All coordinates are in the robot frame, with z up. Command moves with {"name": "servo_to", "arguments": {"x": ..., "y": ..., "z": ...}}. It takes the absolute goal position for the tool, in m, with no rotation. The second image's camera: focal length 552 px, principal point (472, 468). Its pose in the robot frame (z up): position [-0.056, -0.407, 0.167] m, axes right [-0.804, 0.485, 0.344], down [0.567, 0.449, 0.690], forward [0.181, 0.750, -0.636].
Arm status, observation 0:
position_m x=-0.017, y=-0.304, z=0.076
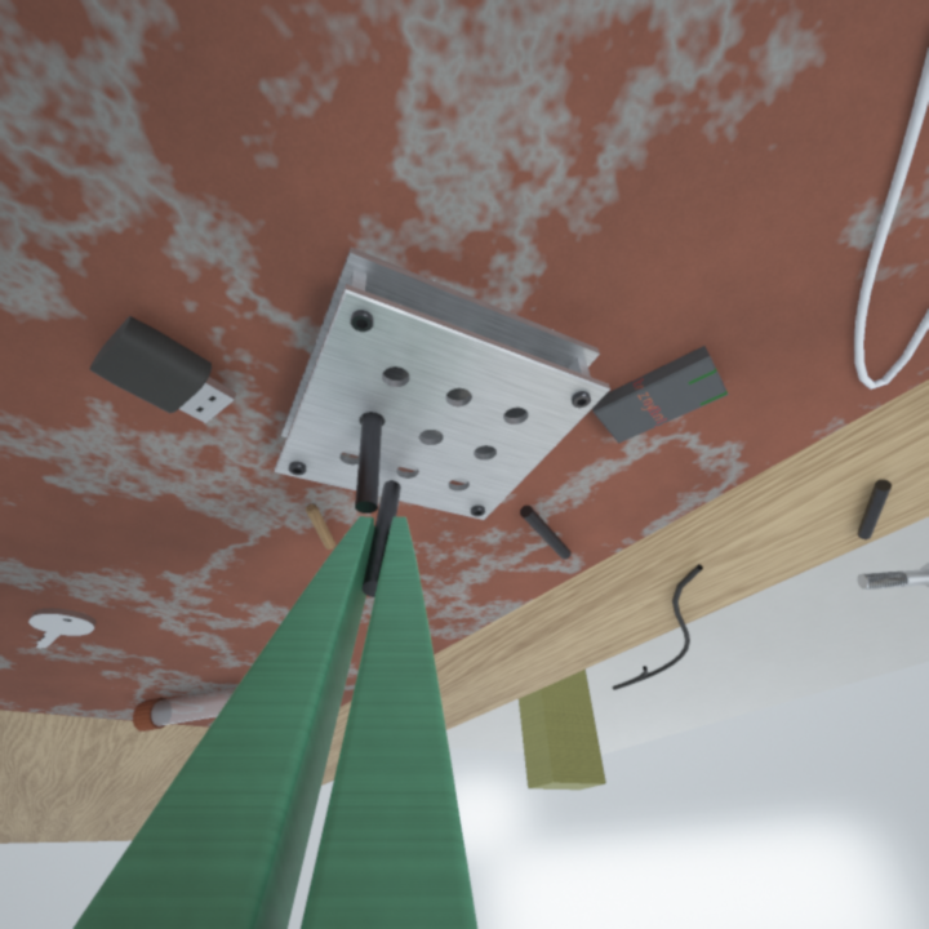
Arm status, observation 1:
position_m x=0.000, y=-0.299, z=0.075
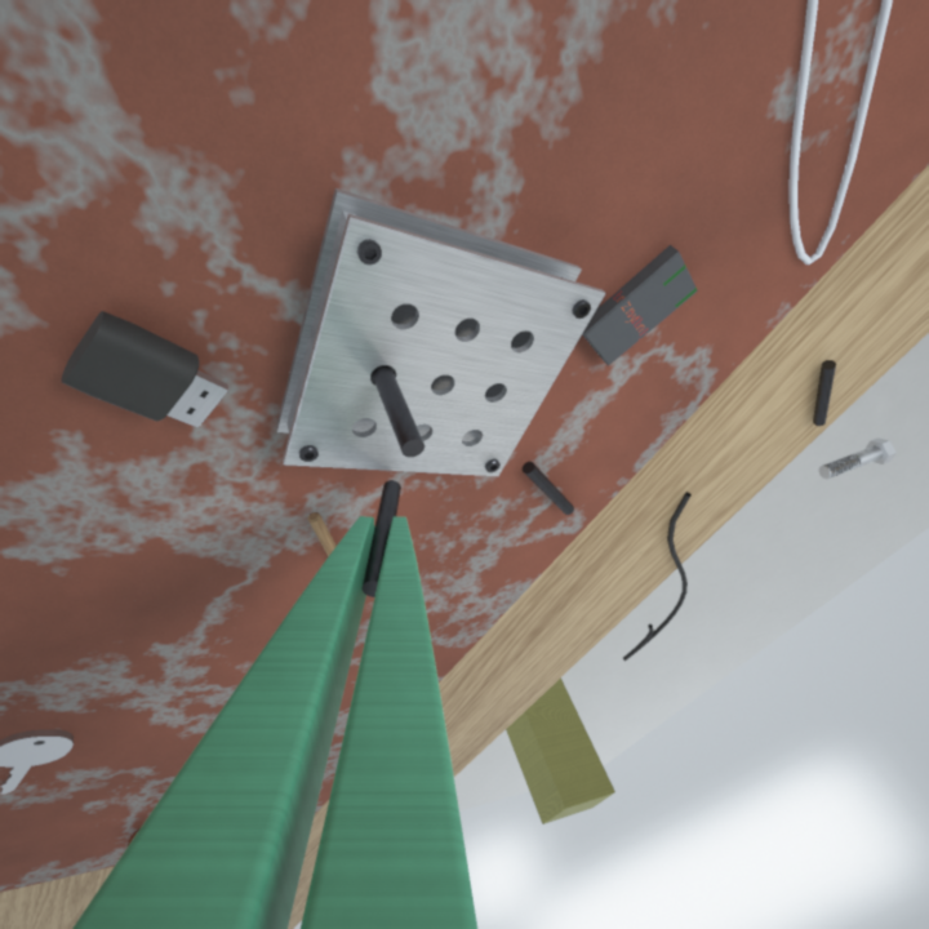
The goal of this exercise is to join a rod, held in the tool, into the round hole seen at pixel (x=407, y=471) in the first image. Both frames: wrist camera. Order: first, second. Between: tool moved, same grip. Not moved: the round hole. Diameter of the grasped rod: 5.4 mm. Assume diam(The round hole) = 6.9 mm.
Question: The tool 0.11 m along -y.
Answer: {"name": "servo_to", "arguments": {"x": 0.000, "y": -0.409, "z": 0.075}}
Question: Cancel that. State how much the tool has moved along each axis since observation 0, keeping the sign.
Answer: x=0.017, y=0.005, z=-0.001
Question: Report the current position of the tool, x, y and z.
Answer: x=0.000, y=-0.299, z=0.075
